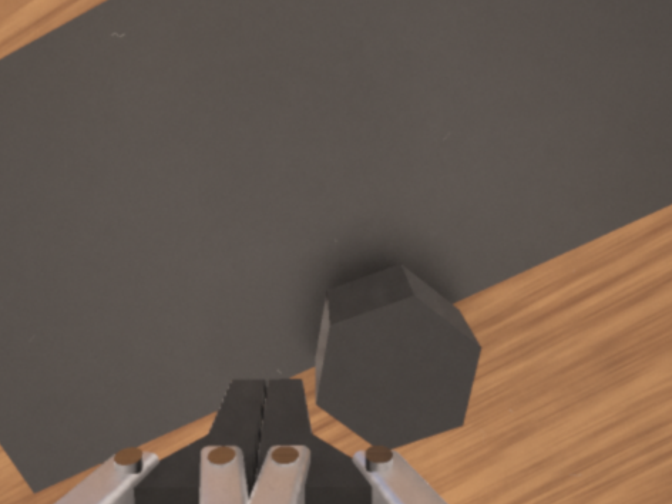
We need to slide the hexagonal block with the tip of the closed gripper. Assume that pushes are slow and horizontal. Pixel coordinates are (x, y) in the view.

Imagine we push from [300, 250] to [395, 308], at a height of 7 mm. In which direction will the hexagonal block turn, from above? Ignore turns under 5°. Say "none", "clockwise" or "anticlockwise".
clockwise
